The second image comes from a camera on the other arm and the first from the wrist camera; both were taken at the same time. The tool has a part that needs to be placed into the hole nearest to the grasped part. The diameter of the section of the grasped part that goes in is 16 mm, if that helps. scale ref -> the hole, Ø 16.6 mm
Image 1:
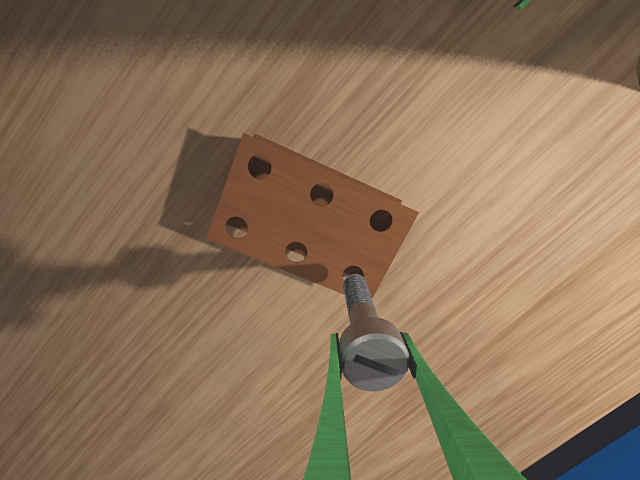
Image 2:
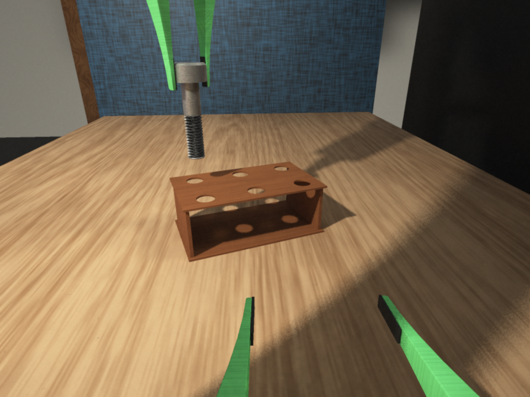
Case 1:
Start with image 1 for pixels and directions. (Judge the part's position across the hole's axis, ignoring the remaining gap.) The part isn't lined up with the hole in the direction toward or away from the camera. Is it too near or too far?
Too near

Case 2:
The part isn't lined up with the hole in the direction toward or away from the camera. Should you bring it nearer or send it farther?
Farther

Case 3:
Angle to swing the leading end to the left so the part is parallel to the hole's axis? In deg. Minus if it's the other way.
0
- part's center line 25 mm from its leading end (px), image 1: (359, 301)
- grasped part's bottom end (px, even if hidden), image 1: (354, 284)
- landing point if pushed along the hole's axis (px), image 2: (198, 181)
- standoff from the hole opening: 24 mm
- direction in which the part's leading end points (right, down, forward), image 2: [0.01, 0.91, 0.41]
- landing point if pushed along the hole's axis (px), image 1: (351, 270)
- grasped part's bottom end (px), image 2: (196, 157)
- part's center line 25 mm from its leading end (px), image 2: (194, 130)
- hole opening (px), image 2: (194, 180)
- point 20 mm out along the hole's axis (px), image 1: (356, 287)
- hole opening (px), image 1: (353, 275)
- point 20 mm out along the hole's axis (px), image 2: (192, 160)
